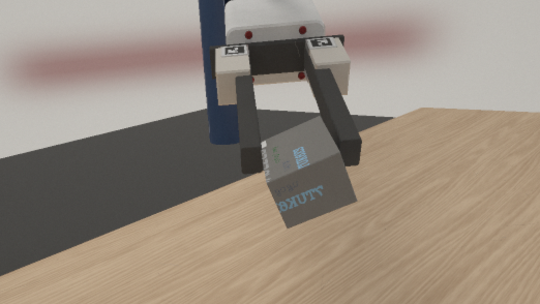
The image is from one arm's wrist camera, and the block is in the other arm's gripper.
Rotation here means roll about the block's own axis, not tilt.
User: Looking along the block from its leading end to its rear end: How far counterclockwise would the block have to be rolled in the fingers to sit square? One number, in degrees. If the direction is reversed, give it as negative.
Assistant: -20
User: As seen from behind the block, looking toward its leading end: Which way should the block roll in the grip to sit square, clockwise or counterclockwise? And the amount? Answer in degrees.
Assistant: Counterclockwise, 20 degrees
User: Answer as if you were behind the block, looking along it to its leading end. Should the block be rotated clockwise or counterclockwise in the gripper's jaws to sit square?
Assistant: Counterclockwise
